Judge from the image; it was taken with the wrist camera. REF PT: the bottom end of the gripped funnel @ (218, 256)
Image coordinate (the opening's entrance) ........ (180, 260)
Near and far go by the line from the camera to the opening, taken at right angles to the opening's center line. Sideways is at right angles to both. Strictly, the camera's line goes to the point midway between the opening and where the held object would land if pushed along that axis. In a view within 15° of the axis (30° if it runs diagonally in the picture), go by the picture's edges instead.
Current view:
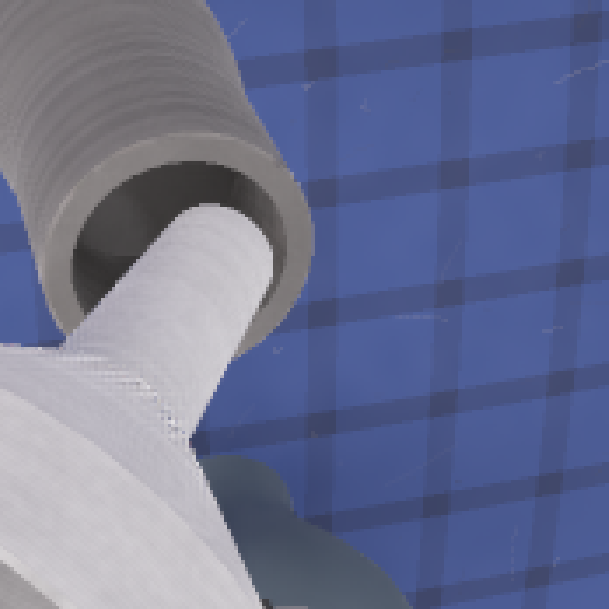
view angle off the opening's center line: 32.1°
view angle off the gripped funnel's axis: 34.8°
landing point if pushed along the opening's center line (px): (209, 237)
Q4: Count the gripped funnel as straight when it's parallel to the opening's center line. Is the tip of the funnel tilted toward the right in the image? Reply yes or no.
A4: yes
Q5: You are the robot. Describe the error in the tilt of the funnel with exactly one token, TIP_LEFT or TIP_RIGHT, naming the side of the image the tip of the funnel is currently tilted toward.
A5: TIP_RIGHT
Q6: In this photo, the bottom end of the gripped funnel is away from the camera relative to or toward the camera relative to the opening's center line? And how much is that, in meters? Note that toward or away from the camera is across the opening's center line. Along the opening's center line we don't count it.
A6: 0.0010 m toward
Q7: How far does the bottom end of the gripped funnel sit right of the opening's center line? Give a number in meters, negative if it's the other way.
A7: 0.0033
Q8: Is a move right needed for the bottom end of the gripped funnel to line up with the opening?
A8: no
